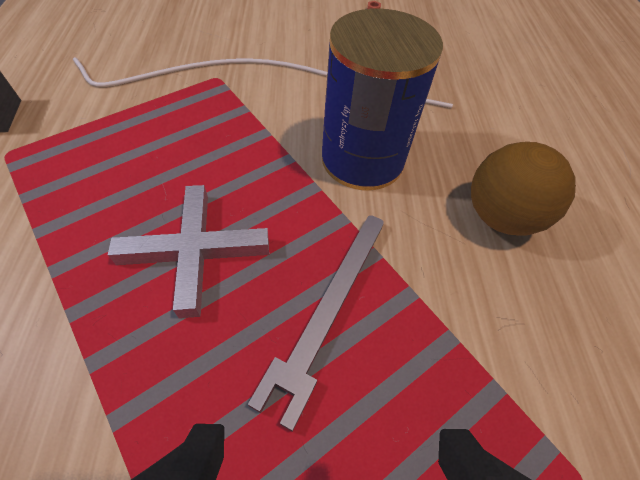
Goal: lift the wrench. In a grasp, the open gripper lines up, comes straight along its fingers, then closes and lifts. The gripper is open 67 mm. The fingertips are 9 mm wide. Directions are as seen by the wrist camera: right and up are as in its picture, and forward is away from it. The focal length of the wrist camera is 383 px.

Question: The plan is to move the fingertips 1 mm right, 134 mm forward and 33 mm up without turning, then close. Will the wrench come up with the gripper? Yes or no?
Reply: No

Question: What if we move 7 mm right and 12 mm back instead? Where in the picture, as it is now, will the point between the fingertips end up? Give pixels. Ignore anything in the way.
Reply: [359, 467]
